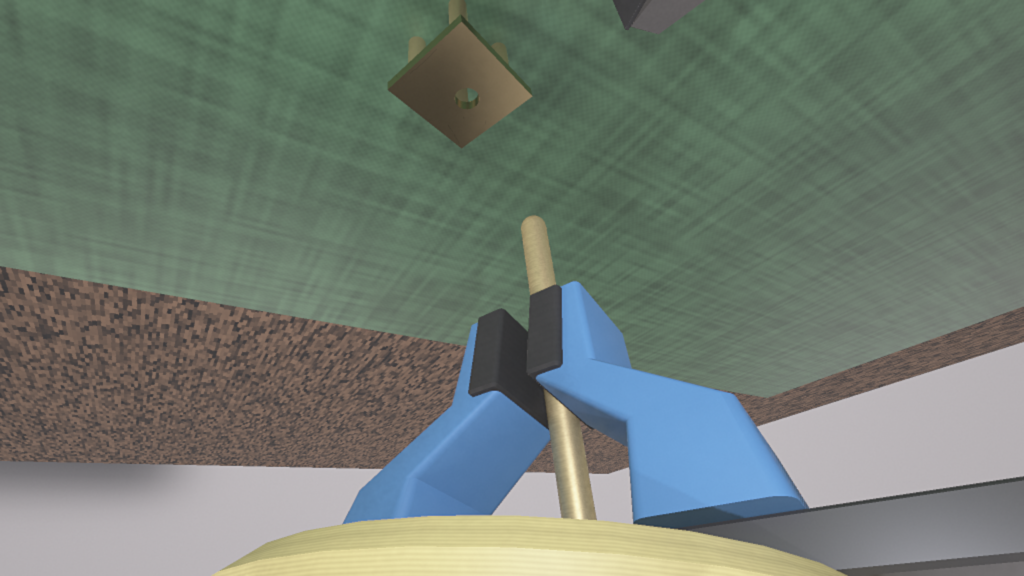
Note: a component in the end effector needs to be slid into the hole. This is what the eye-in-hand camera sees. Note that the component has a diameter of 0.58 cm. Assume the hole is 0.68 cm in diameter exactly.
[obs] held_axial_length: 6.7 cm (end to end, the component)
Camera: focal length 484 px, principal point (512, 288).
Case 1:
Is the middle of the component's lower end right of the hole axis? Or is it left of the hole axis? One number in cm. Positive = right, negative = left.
+1.28

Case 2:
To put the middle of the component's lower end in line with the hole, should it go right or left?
Left

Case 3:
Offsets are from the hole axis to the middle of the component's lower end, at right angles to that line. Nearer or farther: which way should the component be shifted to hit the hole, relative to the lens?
Nearer

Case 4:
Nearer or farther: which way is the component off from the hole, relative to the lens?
Farther

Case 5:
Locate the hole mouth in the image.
(467, 98)

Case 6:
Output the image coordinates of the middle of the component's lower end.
(532, 218)

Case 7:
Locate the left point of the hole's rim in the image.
(454, 100)

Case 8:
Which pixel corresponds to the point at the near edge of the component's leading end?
(531, 215)

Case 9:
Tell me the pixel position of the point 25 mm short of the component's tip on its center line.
(546, 311)

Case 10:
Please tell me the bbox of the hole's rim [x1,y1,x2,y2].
[454, 88, 479, 109]

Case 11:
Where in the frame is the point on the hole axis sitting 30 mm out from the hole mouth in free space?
(473, 178)

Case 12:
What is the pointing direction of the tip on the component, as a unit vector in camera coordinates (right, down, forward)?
[-0.10, -0.85, 0.52]

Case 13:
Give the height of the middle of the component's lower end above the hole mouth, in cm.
4.21

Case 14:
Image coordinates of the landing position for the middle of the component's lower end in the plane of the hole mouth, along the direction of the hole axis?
(513, 102)

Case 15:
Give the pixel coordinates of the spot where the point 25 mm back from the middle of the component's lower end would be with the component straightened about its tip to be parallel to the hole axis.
(546, 311)
